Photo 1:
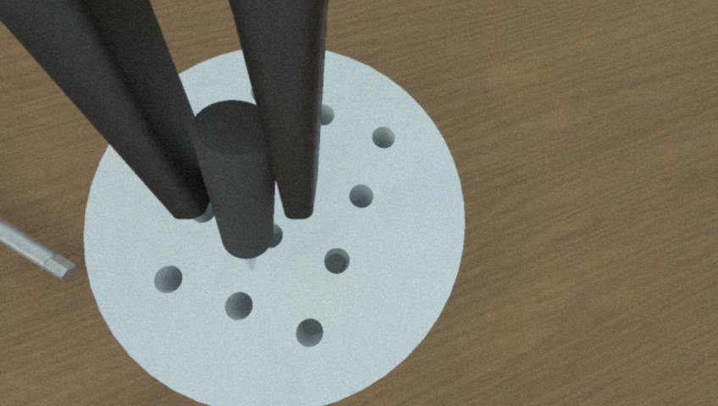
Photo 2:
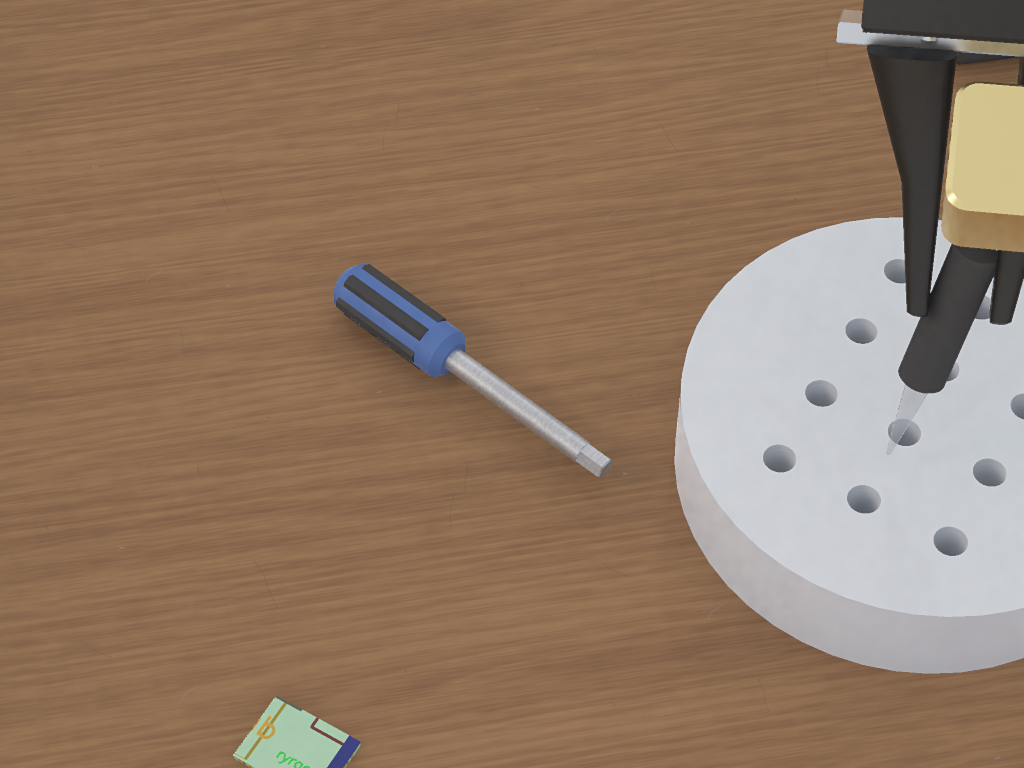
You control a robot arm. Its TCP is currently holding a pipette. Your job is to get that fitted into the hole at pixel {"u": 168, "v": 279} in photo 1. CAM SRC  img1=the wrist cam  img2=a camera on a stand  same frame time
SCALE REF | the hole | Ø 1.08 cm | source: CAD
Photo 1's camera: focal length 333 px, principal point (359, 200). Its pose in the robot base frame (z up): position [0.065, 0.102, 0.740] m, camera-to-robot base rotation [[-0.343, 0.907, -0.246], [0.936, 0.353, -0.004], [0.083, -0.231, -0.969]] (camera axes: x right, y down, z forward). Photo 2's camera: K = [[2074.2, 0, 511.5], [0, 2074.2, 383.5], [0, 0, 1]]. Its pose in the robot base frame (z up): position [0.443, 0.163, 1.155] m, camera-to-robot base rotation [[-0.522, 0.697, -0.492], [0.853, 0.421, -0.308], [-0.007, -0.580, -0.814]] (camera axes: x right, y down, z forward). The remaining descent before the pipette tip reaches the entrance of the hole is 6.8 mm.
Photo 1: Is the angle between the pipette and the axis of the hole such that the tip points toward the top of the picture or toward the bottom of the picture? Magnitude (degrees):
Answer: 17 deg down
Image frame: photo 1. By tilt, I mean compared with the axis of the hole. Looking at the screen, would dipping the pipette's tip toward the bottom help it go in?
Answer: No
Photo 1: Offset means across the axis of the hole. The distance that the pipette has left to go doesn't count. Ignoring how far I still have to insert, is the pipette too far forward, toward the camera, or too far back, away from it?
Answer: It's too far forward.
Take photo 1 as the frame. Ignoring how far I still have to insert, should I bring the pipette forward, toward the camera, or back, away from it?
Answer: I should bring it back.
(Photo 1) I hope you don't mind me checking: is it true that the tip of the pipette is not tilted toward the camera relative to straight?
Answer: Yes
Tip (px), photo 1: (251, 268)
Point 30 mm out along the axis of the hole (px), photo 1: (122, 279)
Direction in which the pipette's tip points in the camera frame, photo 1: [-0.24, 0.49, 0.84]
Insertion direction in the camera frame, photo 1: [-0.08, 0.23, 0.97]
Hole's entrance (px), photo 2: (779, 458)
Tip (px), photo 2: (888, 453)
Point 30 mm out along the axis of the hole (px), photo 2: (789, 405)
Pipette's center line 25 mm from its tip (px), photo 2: (913, 394)
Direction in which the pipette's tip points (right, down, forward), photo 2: [-0.20, 0.75, 0.63]
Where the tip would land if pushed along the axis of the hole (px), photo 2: (885, 465)
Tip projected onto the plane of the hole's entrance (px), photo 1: (255, 269)
